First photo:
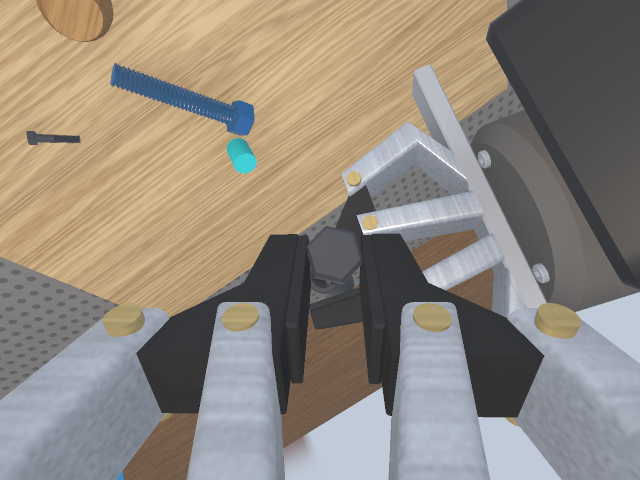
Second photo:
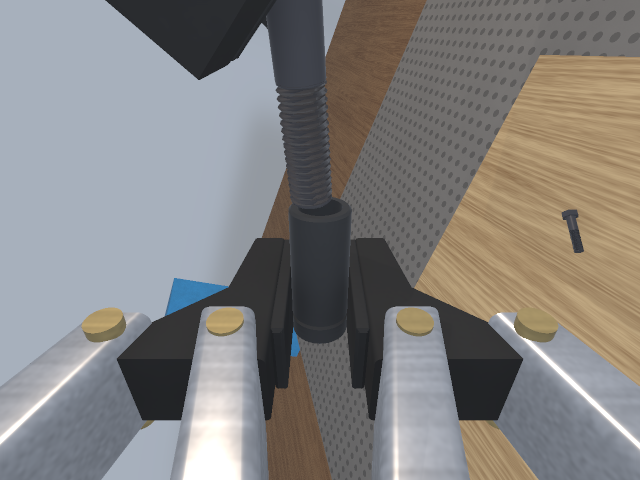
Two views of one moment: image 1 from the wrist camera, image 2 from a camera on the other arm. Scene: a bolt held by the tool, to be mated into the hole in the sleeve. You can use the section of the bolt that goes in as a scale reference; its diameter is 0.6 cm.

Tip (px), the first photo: [334, 274]
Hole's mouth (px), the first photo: [323, 275]
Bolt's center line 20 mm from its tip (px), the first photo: [334, 262]
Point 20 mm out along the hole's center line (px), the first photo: [302, 264]
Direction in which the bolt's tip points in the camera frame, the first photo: [0.04, 0.21, 0.98]
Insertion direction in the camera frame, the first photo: [0.24, 0.21, 0.95]
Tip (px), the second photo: [311, 198]
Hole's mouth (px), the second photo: [320, 206]
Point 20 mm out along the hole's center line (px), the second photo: [320, 60]
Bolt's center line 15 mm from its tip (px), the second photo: [301, 86]
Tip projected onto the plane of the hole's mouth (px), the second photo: [311, 215]
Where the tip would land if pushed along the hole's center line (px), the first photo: [336, 275]
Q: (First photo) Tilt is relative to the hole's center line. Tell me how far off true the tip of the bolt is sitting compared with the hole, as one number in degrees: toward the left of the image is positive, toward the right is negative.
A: 11°
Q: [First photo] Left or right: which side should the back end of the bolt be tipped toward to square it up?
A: Left
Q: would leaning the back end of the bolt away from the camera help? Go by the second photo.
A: yes
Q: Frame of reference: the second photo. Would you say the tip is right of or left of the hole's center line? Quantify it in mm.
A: 1.2 mm left
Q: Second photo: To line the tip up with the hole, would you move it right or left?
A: Right
